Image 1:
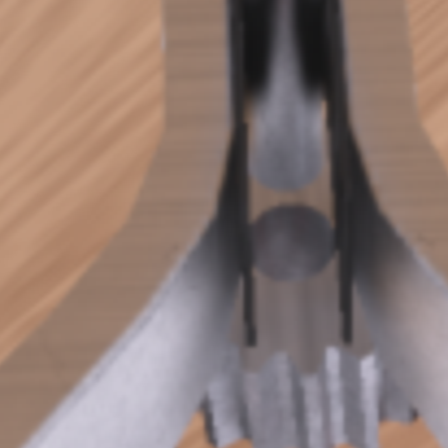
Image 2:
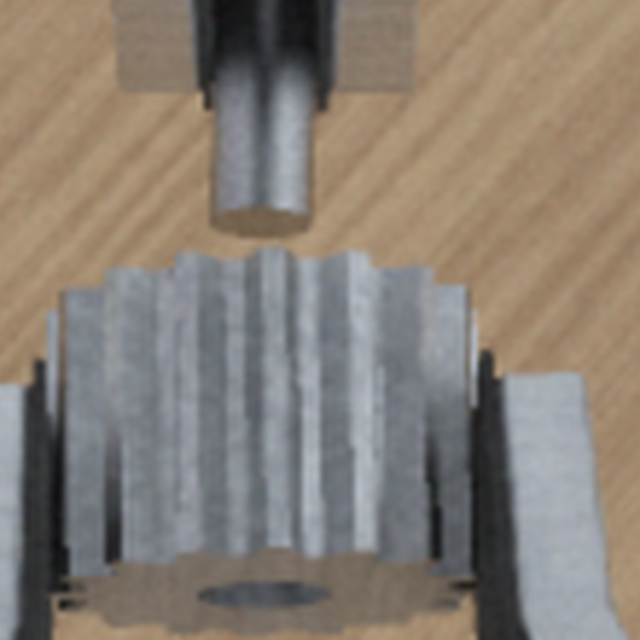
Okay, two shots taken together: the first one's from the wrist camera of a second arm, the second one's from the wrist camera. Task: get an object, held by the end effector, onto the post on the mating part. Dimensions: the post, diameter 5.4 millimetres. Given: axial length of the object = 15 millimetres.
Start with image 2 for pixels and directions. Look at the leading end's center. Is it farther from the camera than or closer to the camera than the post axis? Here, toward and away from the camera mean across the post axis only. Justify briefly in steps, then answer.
Image 2: leading end at [259, 312], post at [260, 223]
Image 1: leading end at [291, 242], post at [285, 158]
Let g be the gap along the axis, d the offset away from image 2's camera, and s the offset to the right in image 2
s ≈ 0.1 mm
In image 2 it looks 4.5 mm out along the axis: 0.95 g + 0.31 d = 4.5
In image 1 it looks 5.9 mm out along the axis: 0.55 g - 0.83 d - 0.05 s = 5.9
Solving: g = 5.8 mm, d = -3.3 mm
=> closer
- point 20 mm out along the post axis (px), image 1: [287, 304]
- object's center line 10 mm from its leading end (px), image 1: [298, 313]
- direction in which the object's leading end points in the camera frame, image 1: [-0.12, -0.55, -0.83]
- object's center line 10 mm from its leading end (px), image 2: [263, 506]
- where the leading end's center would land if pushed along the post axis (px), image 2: [263, 203]
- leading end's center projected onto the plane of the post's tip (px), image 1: [290, 198]
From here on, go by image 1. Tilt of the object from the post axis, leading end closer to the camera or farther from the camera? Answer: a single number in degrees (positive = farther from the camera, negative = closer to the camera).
0
